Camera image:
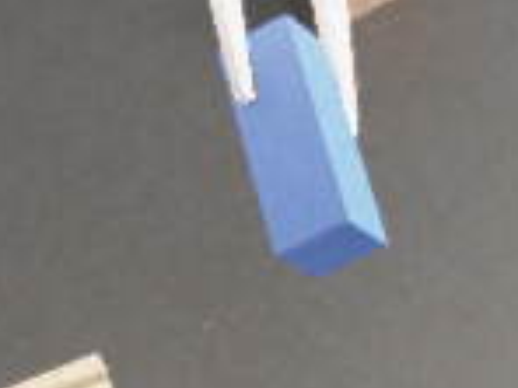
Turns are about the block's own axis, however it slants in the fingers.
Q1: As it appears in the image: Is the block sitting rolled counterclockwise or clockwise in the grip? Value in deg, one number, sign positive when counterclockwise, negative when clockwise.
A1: -24

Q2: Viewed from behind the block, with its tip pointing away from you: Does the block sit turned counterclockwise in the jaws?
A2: yes

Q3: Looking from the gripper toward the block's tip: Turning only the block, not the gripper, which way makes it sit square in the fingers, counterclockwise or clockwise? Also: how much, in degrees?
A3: 24 degrees clockwise

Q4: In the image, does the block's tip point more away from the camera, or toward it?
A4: toward
